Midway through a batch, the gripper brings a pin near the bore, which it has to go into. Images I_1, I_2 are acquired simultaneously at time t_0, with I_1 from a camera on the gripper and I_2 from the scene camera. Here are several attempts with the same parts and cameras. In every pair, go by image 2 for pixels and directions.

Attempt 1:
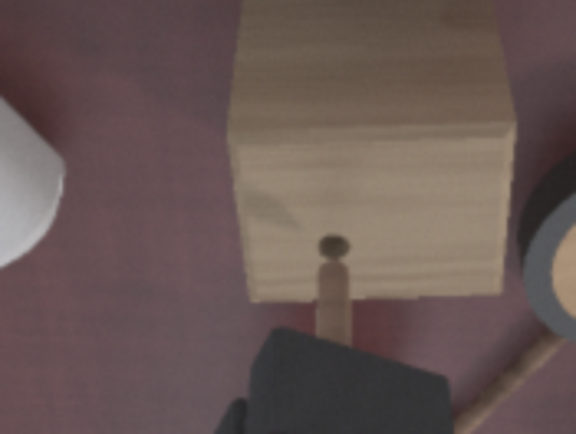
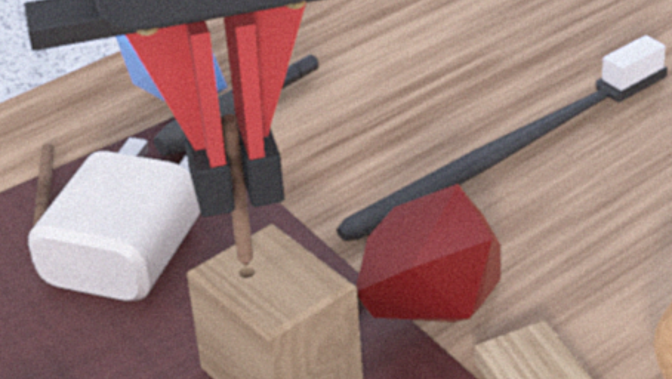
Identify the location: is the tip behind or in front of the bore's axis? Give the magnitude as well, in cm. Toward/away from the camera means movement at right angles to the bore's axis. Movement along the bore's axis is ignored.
0.0 cm
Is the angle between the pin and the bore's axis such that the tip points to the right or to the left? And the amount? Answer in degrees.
0°

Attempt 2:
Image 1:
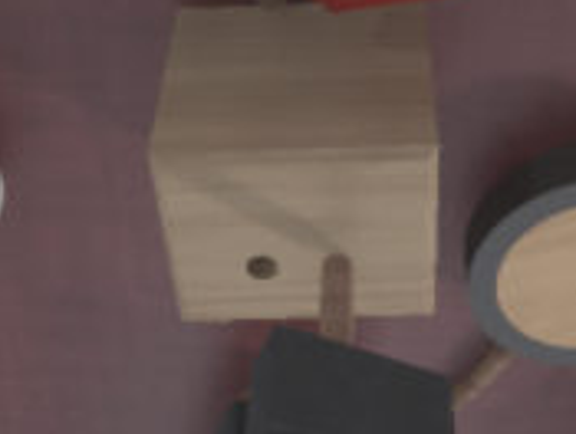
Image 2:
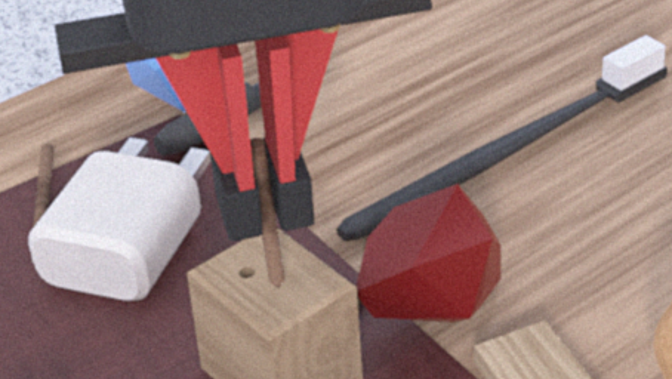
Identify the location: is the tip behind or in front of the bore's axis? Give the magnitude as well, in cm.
in front, 0.7 cm
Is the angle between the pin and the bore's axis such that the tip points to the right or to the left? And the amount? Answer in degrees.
right, 2°

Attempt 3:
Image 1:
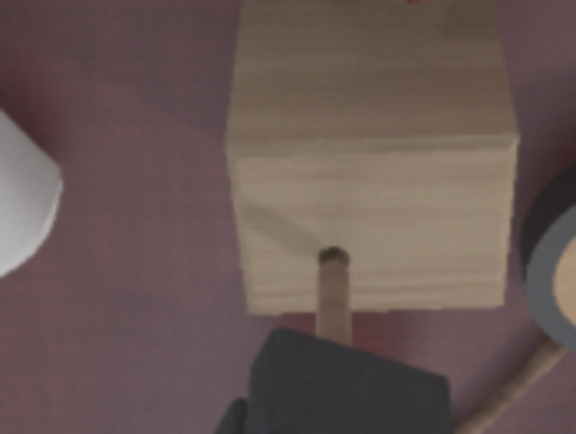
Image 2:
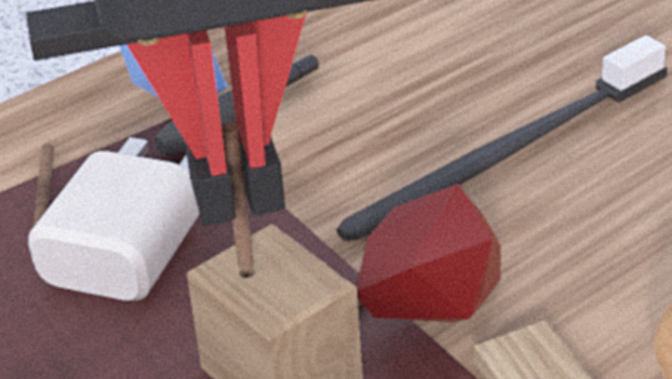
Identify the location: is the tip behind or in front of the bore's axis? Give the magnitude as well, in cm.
0.0 cm
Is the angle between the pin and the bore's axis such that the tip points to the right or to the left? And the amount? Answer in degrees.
0°

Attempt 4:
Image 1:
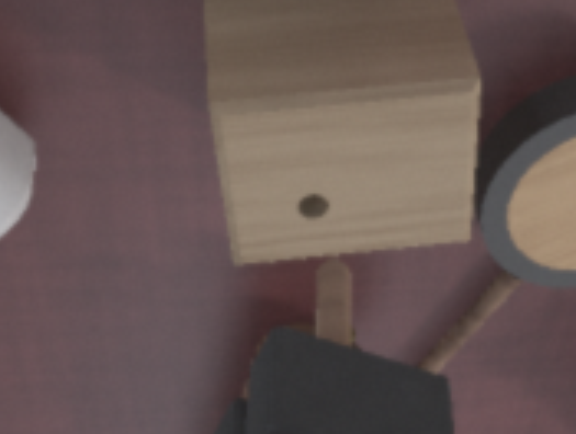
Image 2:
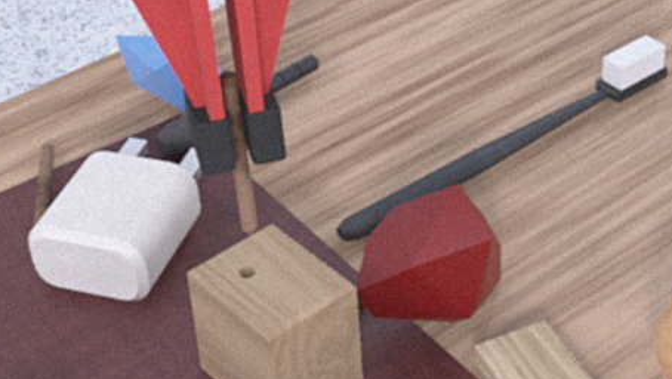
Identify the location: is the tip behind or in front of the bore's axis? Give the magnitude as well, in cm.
in front, 0.1 cm
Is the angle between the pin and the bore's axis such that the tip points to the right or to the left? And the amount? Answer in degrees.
right, 1°

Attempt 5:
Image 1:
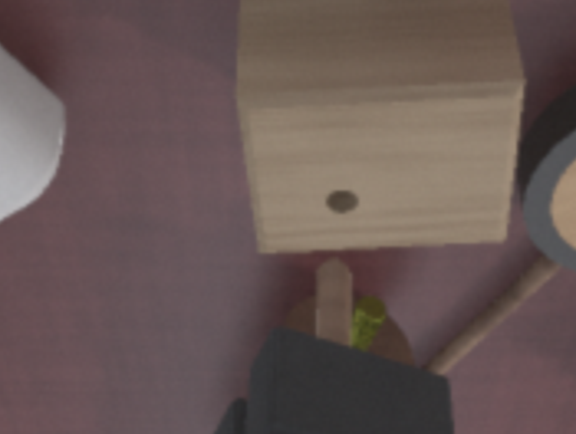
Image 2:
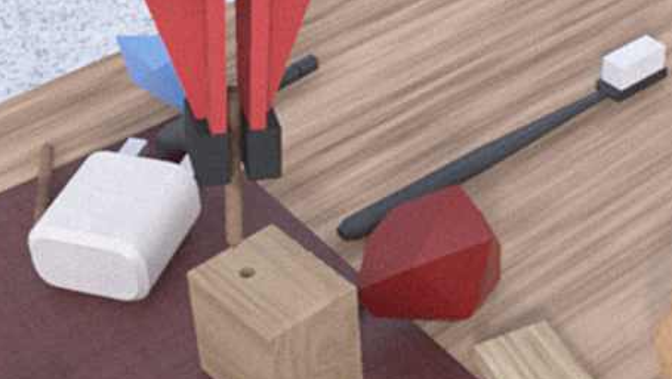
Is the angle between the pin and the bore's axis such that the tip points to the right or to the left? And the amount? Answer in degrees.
left, 5°

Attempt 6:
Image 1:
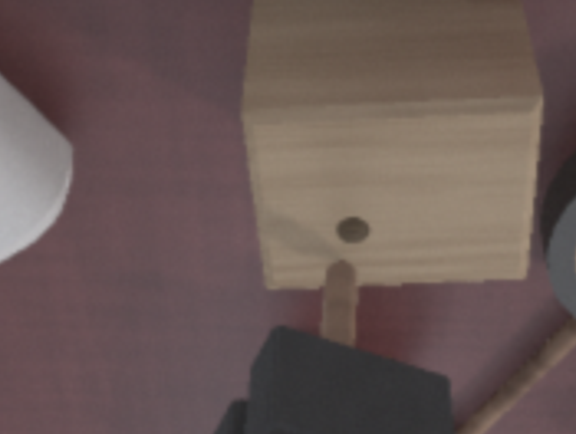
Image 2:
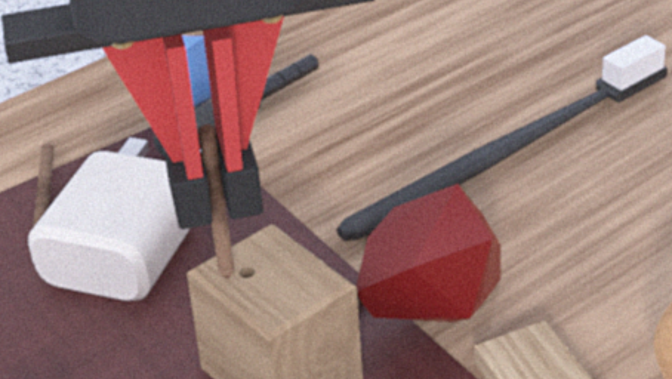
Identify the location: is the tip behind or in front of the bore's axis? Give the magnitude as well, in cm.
in front, 0.1 cm
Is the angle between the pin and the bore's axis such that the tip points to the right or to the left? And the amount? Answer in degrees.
right, 1°
